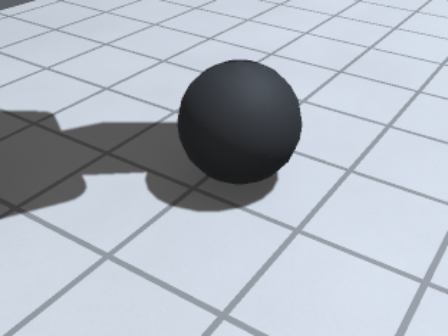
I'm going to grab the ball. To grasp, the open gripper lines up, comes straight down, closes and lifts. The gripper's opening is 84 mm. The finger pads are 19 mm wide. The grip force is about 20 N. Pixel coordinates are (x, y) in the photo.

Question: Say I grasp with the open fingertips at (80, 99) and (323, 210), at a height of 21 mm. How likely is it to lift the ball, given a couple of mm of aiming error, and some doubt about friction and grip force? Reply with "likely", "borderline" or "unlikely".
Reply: unlikely
